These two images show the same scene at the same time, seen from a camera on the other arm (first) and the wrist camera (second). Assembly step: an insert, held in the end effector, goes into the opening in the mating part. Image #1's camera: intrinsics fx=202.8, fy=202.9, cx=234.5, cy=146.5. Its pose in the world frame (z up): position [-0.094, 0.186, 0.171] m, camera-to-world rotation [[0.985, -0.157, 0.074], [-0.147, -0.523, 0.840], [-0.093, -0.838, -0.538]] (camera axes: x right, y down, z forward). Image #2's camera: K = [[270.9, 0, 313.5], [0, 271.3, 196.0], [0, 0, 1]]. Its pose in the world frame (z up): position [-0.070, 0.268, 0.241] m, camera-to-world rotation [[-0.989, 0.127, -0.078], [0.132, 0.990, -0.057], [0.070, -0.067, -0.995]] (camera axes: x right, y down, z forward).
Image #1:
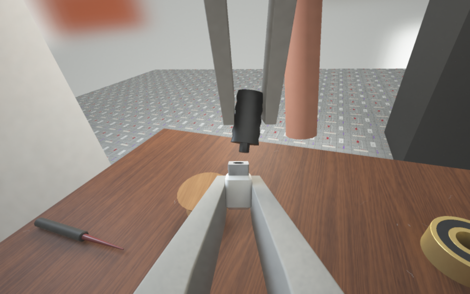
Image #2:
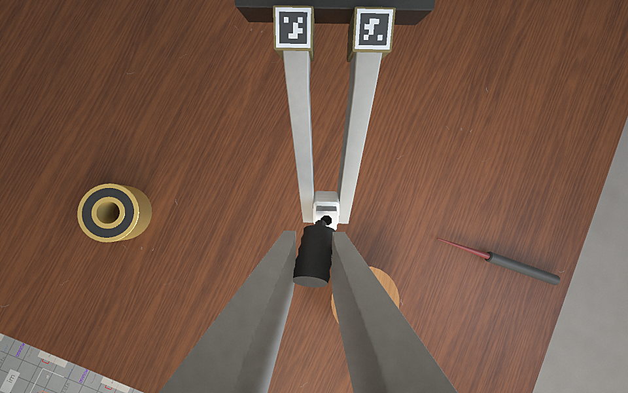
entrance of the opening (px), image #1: (238,162)
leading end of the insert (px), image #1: (243,152)
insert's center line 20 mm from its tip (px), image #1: (248,115)
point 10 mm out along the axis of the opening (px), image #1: (238,144)
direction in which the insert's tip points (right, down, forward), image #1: [-0.12, 0.98, -0.13]
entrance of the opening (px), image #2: (326,220)
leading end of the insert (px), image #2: (320,223)
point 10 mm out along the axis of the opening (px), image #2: (326,230)
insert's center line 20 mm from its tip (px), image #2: (314,255)
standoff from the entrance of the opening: 6 mm
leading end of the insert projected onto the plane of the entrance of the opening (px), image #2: (320,218)
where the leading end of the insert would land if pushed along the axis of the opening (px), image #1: (243,163)
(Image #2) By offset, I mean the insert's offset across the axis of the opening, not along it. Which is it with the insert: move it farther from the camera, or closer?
Move it farther from the camera, 1 mm.
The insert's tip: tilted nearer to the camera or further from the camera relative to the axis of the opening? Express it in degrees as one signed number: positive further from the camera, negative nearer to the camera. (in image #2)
-12
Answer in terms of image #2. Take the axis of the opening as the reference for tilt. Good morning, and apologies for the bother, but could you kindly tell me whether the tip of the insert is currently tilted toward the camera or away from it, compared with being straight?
Toward
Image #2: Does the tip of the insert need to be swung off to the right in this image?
No.
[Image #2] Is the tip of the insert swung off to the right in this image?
Yes.
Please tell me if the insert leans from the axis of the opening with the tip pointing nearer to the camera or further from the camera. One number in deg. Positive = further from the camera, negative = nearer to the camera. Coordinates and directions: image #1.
-13
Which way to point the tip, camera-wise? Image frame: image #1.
Away from the camera.
